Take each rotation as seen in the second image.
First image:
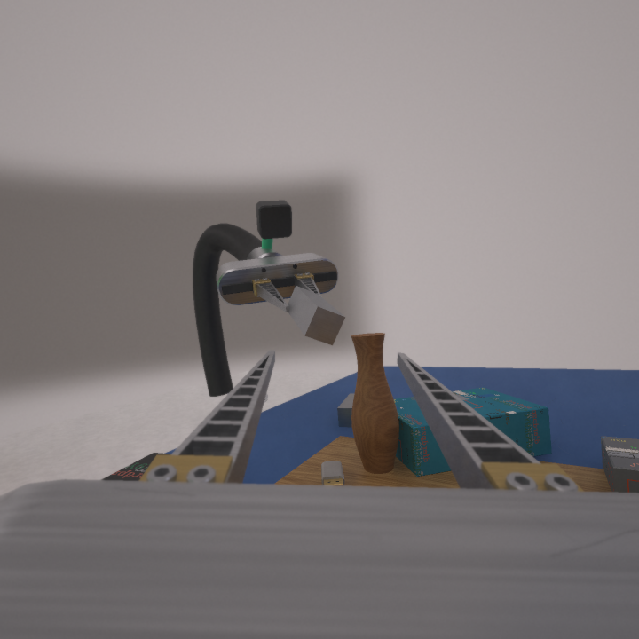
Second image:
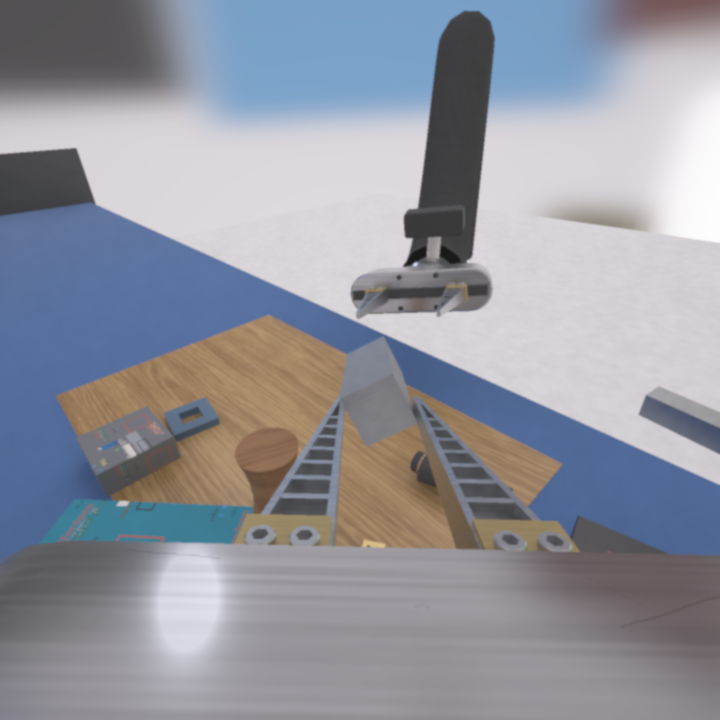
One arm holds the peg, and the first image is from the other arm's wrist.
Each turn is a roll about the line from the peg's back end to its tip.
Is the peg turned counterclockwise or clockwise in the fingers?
counterclockwise

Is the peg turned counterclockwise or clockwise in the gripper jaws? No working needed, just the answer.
counterclockwise
